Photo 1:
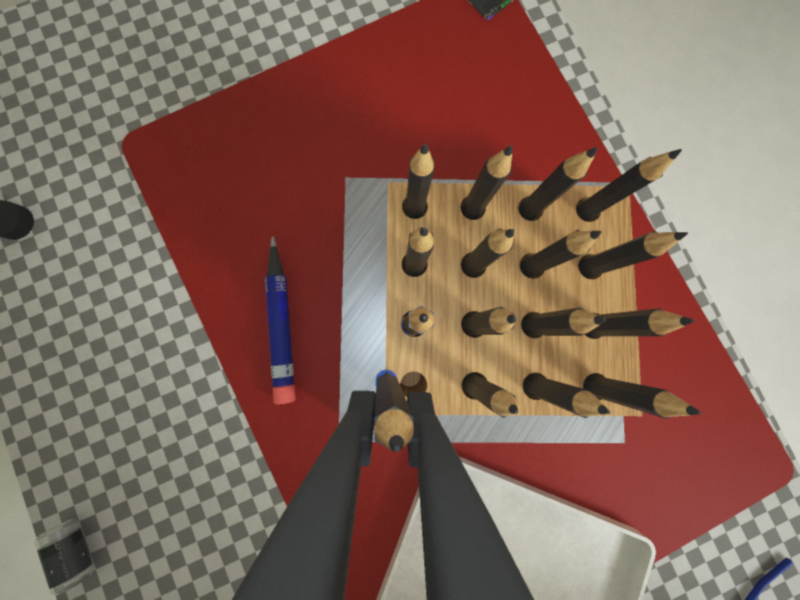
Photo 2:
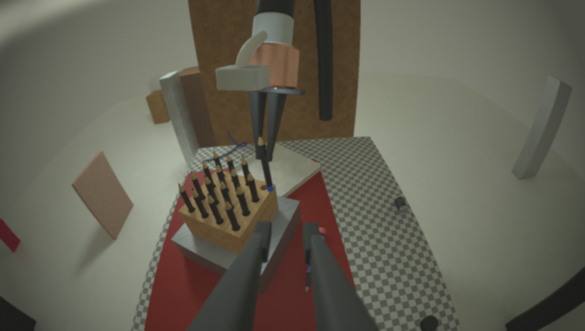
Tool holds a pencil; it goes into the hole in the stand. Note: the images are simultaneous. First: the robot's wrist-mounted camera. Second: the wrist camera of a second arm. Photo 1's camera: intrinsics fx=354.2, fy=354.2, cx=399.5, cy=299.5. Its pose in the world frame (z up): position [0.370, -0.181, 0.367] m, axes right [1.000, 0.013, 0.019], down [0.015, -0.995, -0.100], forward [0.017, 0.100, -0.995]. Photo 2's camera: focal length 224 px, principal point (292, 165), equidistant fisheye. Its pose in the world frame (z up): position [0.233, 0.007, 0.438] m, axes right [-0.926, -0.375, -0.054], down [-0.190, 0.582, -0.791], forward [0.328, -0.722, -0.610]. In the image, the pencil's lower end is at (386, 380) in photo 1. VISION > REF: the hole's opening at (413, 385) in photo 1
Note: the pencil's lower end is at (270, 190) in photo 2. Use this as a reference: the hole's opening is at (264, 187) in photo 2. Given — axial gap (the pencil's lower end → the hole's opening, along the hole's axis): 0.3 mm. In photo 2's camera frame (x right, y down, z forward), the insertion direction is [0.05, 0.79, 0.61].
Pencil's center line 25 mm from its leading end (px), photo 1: (387, 388)
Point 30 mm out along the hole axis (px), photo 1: (418, 396)
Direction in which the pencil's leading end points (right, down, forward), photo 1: [-0.06, 0.10, 0.99]
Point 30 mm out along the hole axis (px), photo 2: (261, 172)
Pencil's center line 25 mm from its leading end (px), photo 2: (268, 177)
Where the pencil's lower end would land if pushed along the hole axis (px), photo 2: (270, 190)
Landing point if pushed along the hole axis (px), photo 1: (386, 380)

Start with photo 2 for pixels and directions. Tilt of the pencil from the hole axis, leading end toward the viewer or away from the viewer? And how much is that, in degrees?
1 deg toward

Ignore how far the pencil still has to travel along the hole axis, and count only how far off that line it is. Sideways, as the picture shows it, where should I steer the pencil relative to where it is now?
Further left

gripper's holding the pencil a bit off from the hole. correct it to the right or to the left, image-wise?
to the left

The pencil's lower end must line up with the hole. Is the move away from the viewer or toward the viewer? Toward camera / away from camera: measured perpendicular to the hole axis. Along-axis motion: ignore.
Away

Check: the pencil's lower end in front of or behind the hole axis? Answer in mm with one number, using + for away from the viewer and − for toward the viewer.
-8.6

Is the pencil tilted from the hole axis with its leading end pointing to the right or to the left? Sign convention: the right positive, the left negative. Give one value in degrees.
2

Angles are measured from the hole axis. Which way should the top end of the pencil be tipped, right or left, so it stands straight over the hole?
It should be tipped right.
